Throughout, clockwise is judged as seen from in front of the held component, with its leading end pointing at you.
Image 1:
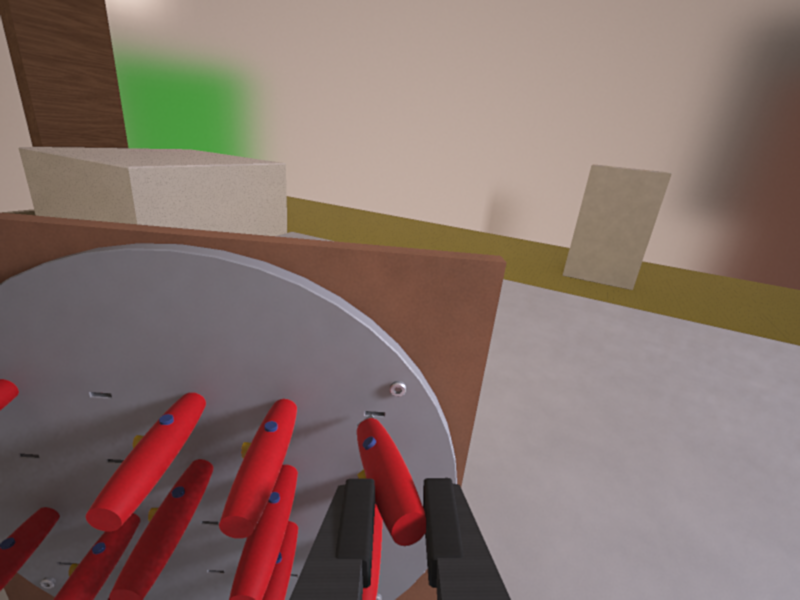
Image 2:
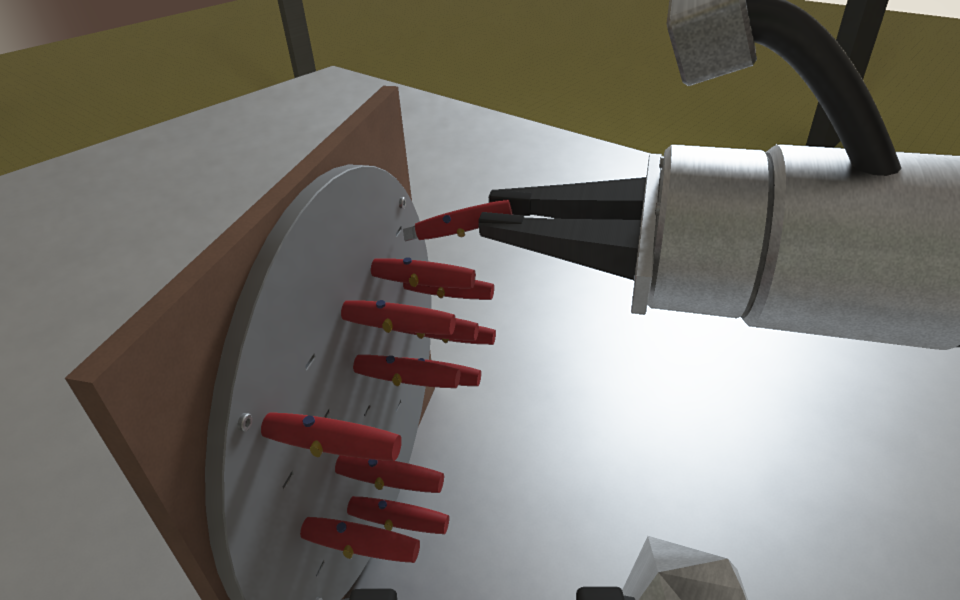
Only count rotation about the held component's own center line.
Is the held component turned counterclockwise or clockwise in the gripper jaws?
clockwise
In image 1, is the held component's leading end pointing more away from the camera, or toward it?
away
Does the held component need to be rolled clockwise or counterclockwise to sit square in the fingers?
counterclockwise
